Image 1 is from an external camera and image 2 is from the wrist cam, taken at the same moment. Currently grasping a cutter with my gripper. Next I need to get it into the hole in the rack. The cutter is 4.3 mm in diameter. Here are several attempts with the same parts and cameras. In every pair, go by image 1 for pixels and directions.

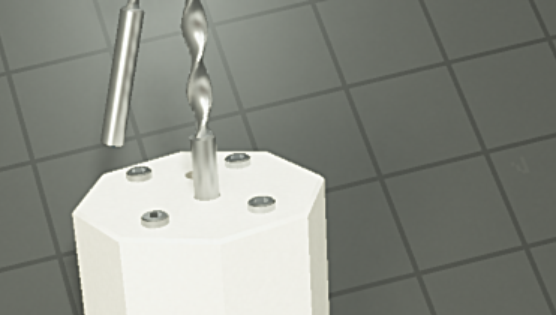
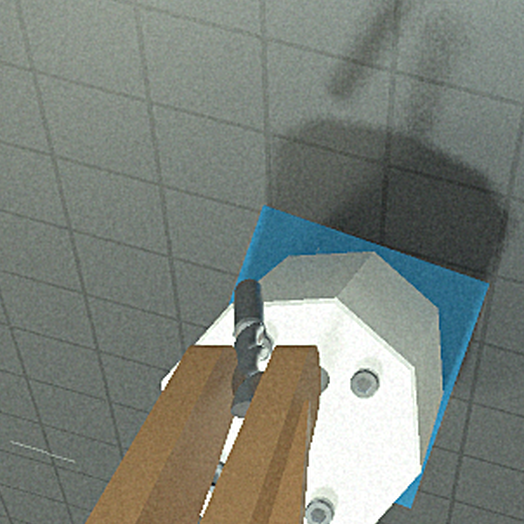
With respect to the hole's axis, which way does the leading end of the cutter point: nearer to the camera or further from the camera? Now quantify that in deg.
7° nearer
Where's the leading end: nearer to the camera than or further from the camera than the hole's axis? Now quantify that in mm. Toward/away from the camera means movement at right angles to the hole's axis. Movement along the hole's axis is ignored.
9.4 mm further
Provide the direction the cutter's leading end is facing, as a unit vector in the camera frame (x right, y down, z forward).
[-0.14, 0.93, 0.35]

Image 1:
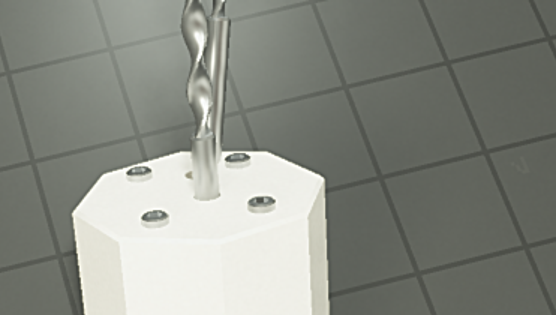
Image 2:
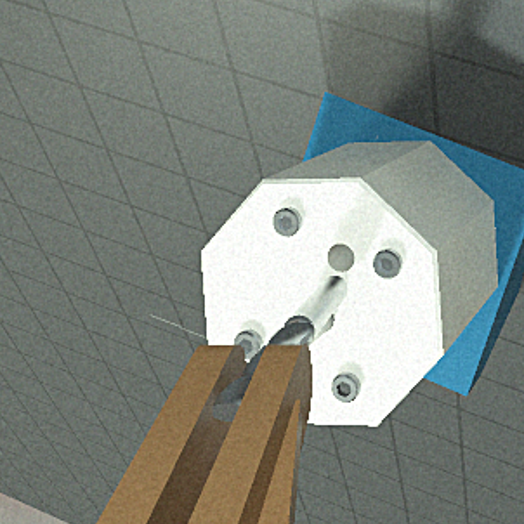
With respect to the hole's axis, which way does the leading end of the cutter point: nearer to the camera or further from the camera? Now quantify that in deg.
9° nearer
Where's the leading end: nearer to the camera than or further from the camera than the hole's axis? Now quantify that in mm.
3.4 mm nearer
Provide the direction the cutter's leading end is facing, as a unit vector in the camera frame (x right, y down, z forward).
[-0.04, 0.94, 0.33]

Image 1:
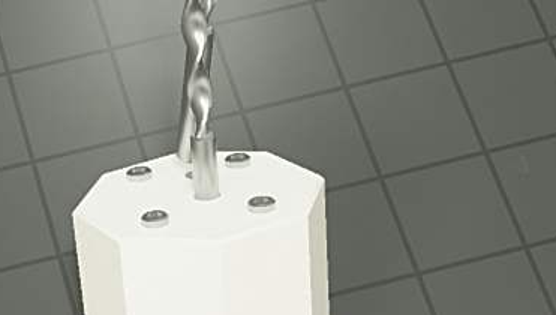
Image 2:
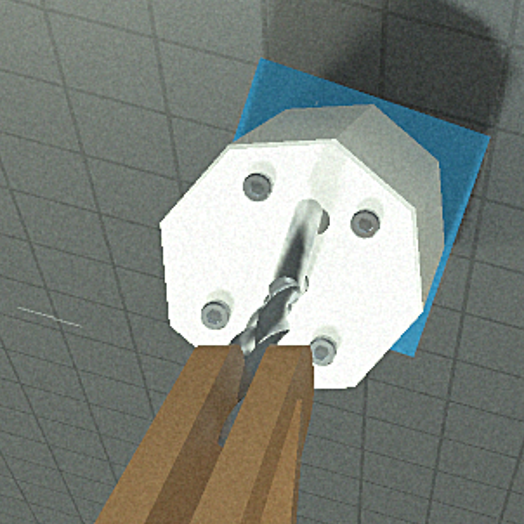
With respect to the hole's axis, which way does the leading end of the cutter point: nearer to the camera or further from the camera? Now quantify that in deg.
9° further
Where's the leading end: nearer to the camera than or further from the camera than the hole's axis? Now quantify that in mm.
1.9 mm further
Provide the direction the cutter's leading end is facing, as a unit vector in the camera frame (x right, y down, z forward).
[-0.05, 0.80, 0.60]

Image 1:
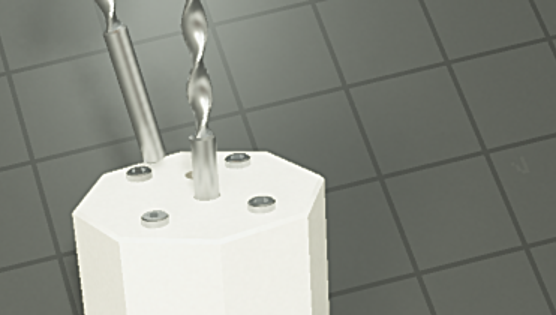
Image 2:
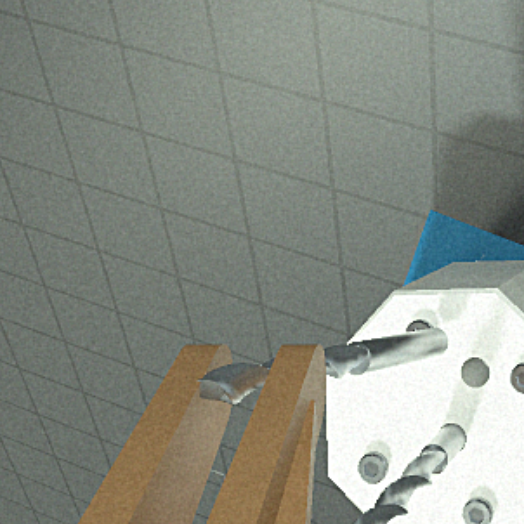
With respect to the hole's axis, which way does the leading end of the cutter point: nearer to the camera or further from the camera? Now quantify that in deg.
0°
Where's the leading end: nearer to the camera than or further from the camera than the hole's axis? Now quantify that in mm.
2.1 mm further
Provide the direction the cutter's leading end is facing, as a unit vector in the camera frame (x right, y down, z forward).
[0.31, 0.85, 0.43]

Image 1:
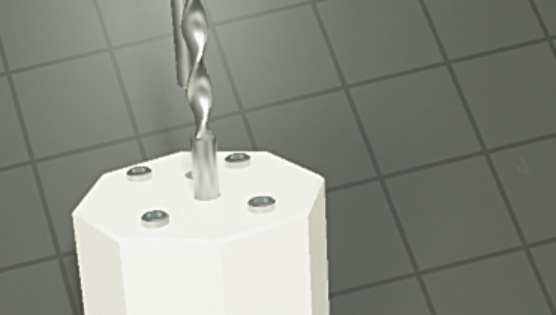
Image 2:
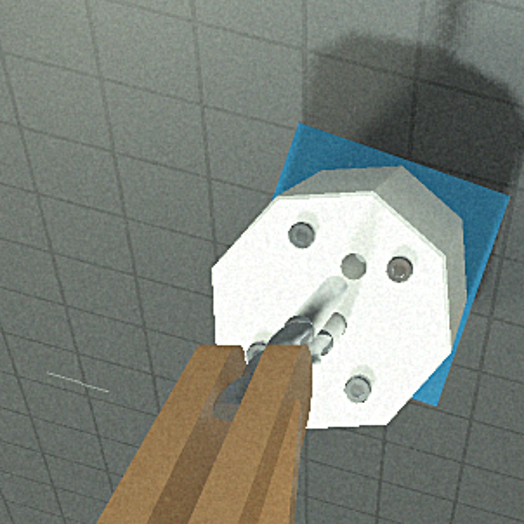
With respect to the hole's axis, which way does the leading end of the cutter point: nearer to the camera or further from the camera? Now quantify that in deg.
0°
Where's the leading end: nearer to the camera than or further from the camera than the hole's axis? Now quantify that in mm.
0.0 mm
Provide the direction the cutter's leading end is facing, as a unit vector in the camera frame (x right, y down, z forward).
[0.11, 0.88, 0.46]

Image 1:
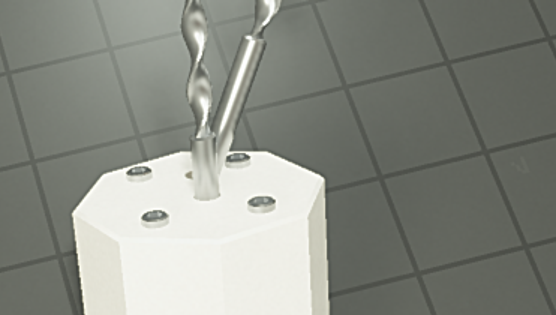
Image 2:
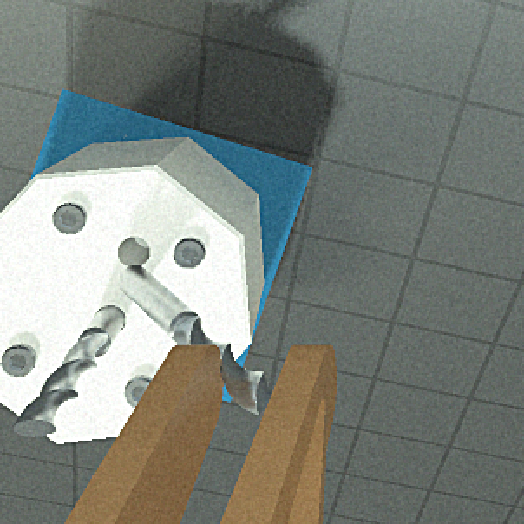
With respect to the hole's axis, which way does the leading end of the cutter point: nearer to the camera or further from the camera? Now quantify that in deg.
9° nearer
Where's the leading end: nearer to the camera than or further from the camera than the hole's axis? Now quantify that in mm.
3.3 mm nearer
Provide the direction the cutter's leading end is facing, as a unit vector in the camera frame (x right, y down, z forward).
[-0.30, 0.89, 0.33]
